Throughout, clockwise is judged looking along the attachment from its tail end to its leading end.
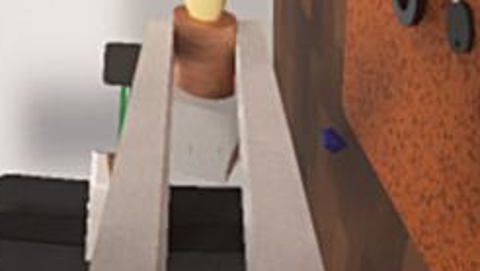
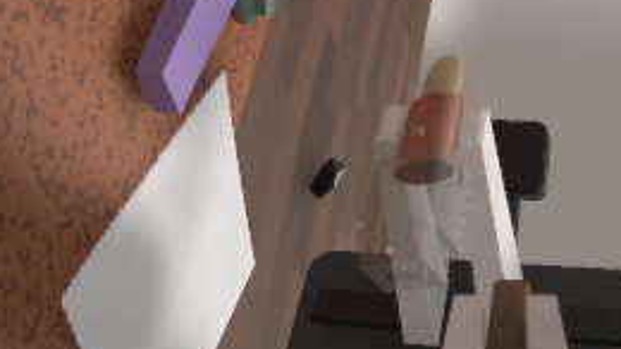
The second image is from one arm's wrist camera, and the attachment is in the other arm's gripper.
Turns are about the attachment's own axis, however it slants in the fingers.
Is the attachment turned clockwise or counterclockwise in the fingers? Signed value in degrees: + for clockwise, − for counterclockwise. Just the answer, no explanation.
20.4
